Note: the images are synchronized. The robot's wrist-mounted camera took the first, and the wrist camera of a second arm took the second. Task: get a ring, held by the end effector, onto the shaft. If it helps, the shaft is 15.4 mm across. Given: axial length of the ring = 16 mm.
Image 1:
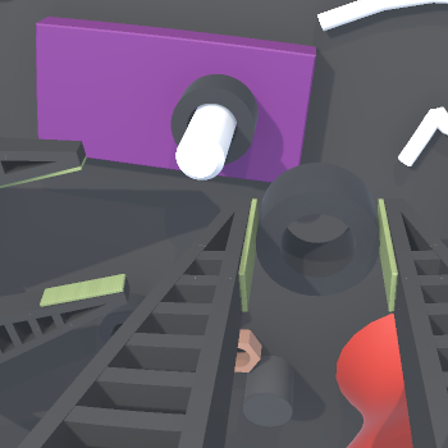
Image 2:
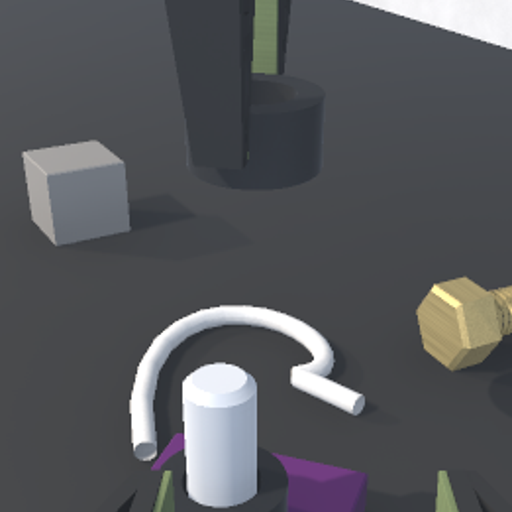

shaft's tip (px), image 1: [199, 160]
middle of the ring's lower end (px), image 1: [317, 213]
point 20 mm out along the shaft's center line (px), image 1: [187, 191]
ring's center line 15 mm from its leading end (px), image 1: [317, 245]
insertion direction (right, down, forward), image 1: [0.00, -0.41, 0.91]
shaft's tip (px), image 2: [219, 378]
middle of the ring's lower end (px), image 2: [254, 165]
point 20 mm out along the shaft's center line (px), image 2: [216, 291]
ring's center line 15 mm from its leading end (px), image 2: [254, 95]
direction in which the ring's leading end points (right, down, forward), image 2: [-0.03, 0.82, 0.57]
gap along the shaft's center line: 32 mm
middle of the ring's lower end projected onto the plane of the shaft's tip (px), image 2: [254, 296]
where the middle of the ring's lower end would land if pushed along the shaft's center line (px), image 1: [317, 161]

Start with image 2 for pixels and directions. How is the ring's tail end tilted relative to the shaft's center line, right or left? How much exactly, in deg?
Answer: 0°

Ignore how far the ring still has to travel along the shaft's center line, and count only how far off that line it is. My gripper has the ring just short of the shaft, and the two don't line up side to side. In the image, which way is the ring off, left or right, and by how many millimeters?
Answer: Right, 8 mm

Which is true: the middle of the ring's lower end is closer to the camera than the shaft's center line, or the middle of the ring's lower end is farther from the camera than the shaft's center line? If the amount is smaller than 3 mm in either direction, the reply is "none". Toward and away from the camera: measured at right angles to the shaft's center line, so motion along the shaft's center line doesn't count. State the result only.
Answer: farther

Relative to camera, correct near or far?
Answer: Near
